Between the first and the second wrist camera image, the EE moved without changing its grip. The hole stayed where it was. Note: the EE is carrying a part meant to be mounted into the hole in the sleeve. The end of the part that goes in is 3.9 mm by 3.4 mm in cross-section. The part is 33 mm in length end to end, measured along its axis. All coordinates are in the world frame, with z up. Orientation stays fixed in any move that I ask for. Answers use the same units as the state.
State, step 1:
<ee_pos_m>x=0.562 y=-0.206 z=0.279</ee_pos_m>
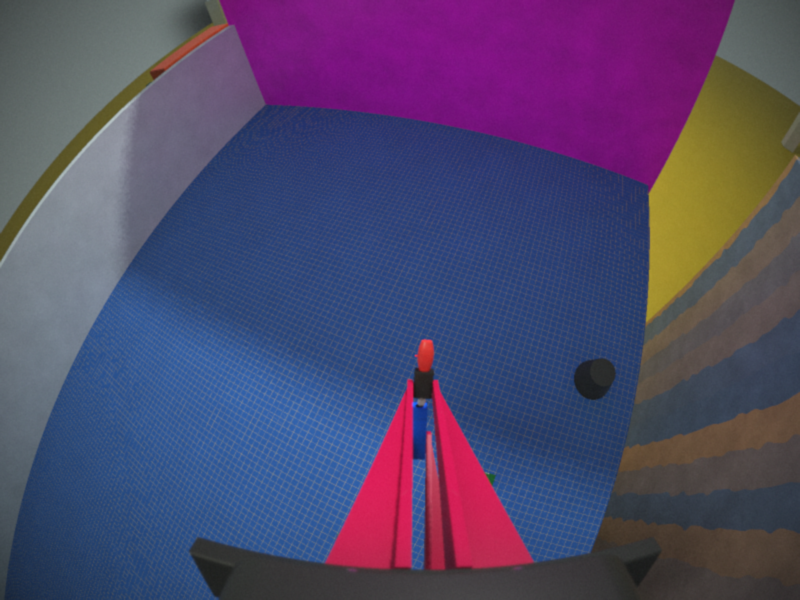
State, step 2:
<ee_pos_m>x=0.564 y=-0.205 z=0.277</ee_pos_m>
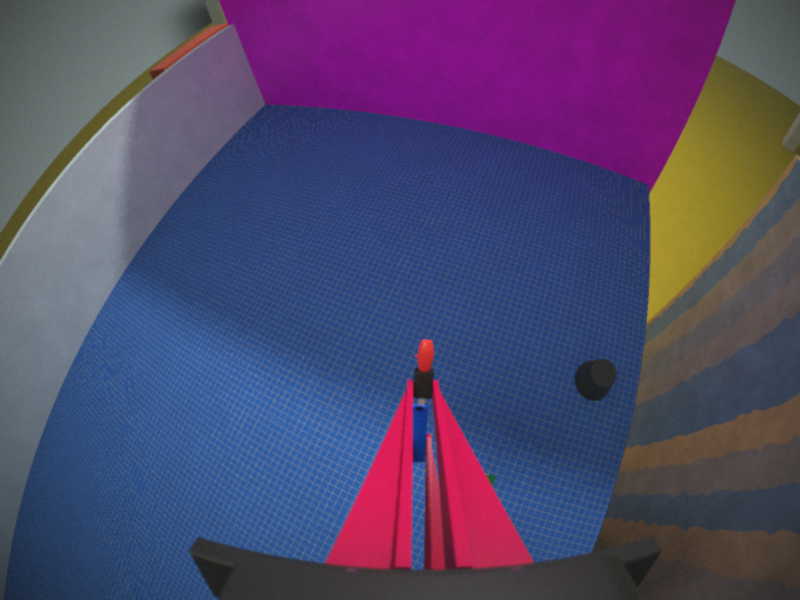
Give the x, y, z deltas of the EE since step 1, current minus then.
x=0.002 y=0.001 z=-0.002
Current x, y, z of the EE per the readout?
x=0.564 y=-0.205 z=0.277
